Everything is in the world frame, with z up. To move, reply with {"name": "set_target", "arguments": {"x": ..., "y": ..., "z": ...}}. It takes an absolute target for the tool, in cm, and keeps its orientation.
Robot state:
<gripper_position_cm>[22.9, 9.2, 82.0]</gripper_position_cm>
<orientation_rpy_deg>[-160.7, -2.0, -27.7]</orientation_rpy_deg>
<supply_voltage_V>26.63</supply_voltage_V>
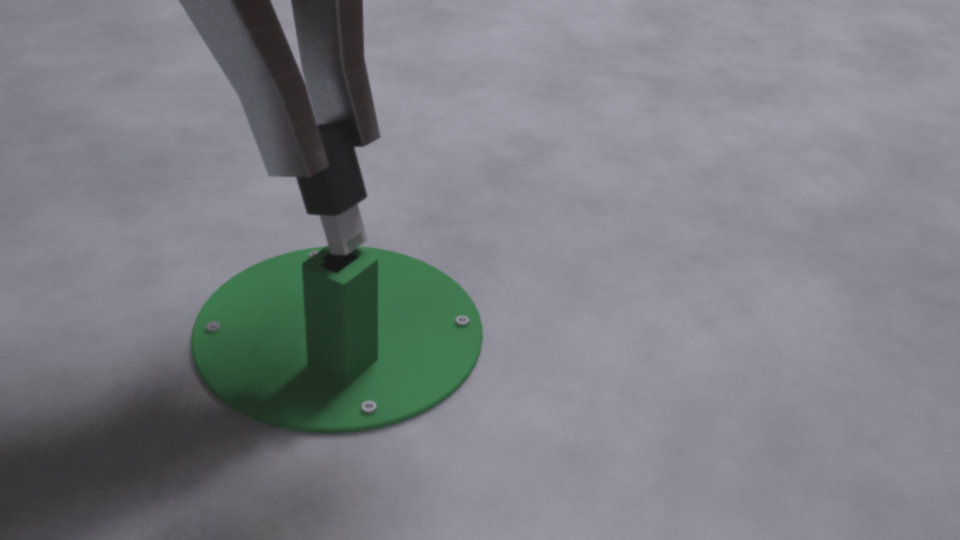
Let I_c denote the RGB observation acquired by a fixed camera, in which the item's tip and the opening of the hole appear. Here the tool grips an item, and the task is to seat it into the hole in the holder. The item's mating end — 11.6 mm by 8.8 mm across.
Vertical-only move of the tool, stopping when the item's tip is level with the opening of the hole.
{"name": "set_target", "arguments": {"x": 22.9, "y": 9.2, "z": 81.7}}
